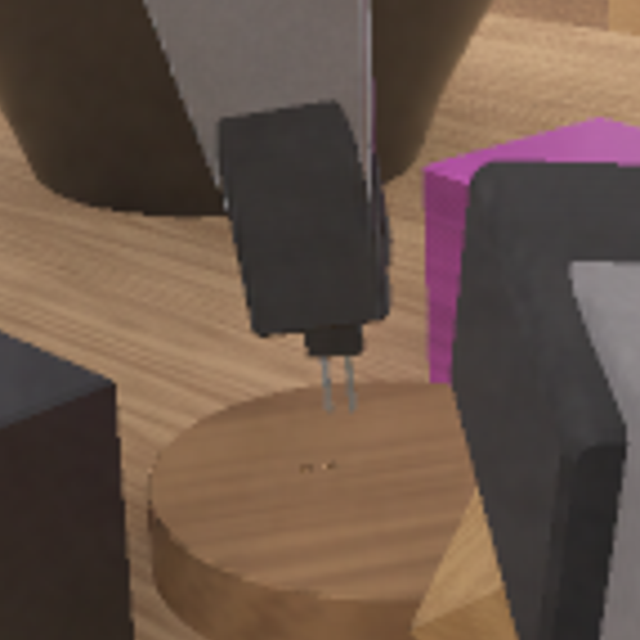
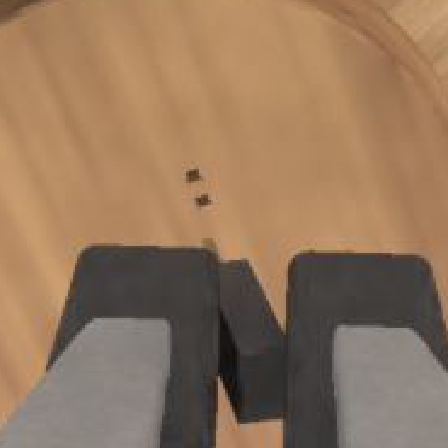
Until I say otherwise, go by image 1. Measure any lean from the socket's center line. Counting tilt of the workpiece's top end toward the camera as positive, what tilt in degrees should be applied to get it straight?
14.9°
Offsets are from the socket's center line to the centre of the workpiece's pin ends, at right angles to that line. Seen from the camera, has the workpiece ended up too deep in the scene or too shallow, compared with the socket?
Too deep
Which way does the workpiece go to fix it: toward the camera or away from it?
Toward the camera, 1 mm.
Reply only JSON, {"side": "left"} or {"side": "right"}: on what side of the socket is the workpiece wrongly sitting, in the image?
{"side": "right"}
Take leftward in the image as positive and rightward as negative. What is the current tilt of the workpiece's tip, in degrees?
-3.1°
